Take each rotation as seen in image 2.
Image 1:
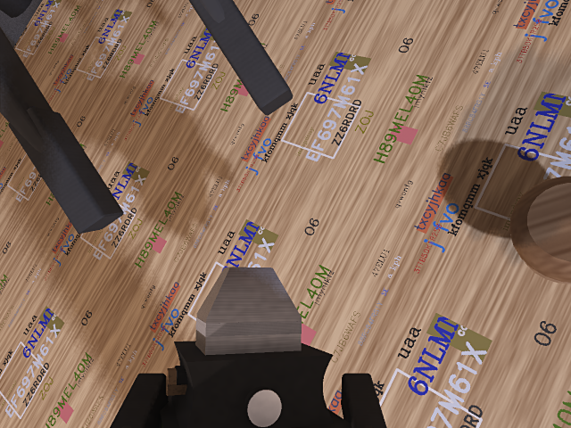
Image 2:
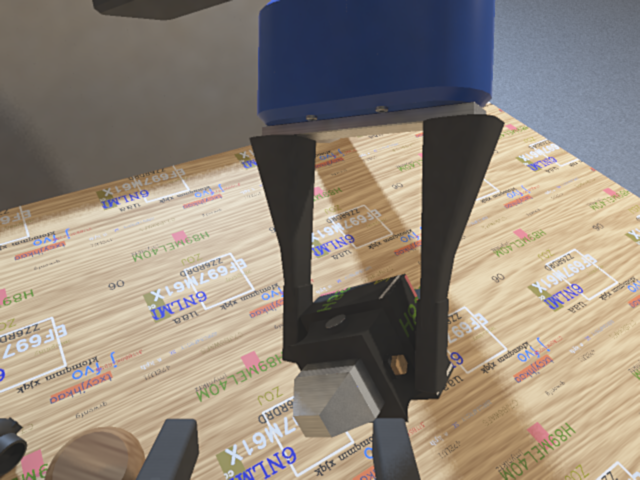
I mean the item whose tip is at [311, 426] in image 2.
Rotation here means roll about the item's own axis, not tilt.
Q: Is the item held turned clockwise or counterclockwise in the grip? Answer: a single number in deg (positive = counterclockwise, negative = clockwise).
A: +19
